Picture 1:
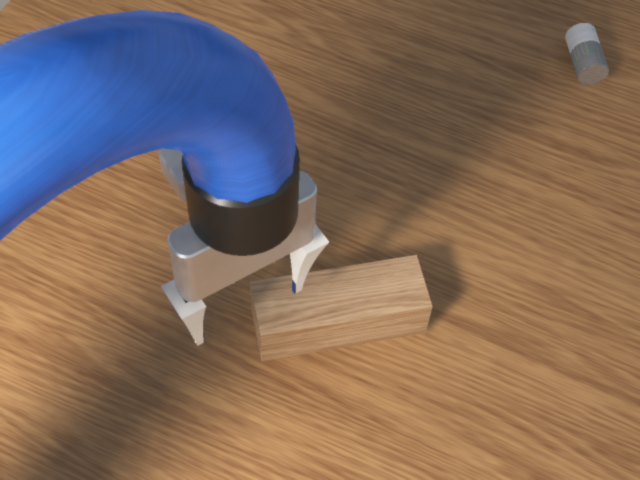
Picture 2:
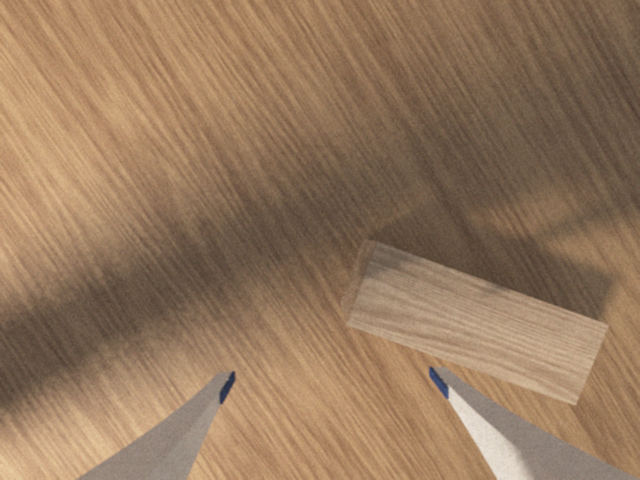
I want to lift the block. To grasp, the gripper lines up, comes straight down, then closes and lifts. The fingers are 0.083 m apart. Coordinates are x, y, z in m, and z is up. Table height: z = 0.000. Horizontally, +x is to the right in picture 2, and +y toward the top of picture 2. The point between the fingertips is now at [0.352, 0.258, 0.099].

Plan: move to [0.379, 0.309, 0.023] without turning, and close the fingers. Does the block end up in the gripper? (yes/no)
no

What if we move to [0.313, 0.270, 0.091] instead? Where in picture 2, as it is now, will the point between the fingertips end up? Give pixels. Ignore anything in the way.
[246, 337]

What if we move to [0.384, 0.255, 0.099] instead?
[406, 379]

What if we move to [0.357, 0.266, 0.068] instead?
[339, 328]

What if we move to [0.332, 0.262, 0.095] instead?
[287, 359]

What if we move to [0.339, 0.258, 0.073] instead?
[305, 346]

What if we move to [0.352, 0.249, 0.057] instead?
[328, 348]
